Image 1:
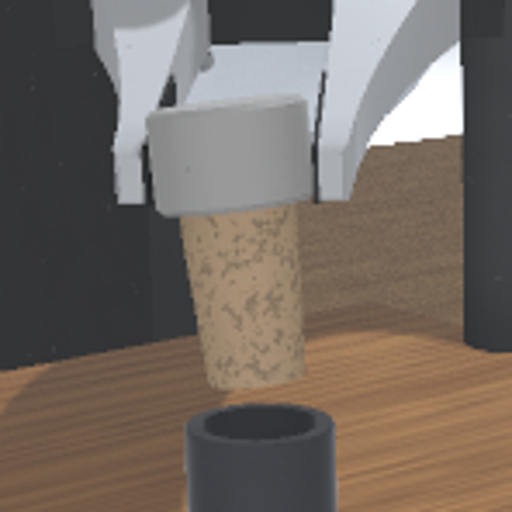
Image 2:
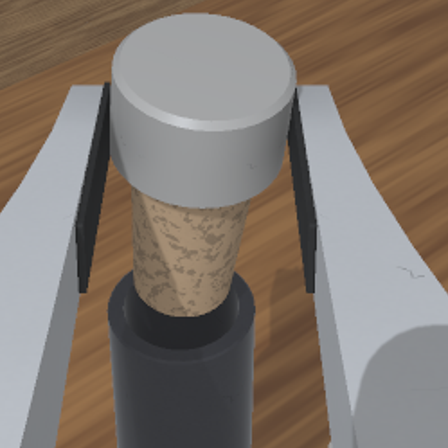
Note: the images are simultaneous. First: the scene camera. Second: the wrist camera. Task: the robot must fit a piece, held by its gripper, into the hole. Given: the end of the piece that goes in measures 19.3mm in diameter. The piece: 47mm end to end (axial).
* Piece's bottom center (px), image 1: (257, 377)
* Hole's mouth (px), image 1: (259, 422)
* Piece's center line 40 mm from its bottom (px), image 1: (229, 142)
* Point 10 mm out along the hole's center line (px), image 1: (257, 366)
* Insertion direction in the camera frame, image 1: [0.04, 0.97, 0.25]
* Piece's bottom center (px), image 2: (182, 278)
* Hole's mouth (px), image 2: (181, 305)
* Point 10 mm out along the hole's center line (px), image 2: (180, 263)
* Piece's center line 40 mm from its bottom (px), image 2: (201, 98)
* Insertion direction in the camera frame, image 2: [0.00, 0.82, 0.57]
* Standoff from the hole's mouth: 7.6 mm
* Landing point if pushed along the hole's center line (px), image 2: (182, 310)
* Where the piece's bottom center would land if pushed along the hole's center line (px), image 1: (258, 420)
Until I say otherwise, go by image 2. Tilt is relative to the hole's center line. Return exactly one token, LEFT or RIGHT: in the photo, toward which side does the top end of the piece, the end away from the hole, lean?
RIGHT
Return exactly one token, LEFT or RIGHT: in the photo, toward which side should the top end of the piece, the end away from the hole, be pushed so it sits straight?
LEFT
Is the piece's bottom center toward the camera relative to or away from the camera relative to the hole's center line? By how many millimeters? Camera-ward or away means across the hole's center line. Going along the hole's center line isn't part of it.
Toward, 1.1 mm
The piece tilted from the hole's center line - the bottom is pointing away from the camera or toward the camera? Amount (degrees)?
Away, 3.5°
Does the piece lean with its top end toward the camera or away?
toward
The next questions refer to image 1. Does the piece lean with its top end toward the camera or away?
away
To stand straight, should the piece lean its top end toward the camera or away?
toward
